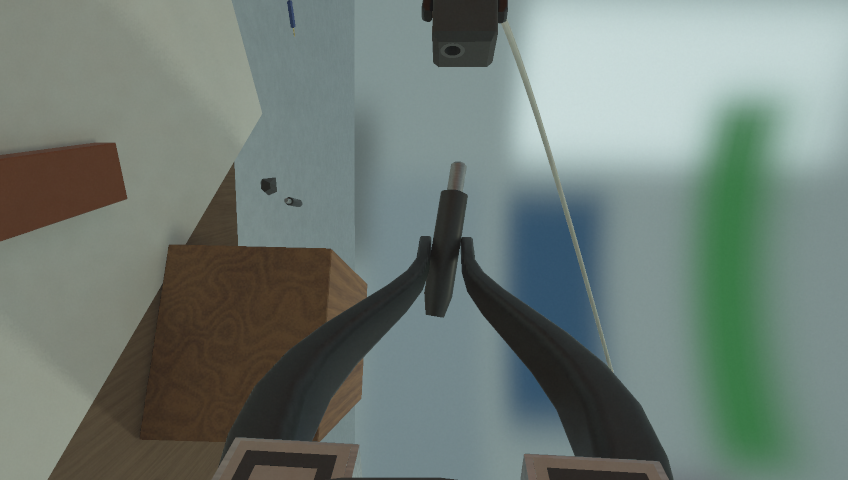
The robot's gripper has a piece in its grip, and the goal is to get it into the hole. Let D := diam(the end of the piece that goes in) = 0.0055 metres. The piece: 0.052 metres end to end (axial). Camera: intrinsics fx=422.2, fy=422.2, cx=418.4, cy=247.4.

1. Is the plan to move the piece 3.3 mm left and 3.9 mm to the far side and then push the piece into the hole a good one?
Not yet. Swing the piece's rear end 8° right, pivoting on its tip. Then make that move, and push it straight in.
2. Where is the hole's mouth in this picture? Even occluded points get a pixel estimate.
(452, 50)
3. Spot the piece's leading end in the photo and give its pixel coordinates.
(459, 163)
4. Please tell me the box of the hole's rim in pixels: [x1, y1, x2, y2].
[444, 45, 460, 55]
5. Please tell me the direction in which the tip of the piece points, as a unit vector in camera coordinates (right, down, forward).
[0.17, -0.98, 0.14]
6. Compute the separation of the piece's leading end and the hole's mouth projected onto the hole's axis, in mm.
44.7
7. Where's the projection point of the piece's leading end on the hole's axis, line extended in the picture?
(449, 167)
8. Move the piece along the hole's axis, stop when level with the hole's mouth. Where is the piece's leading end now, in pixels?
(461, 43)
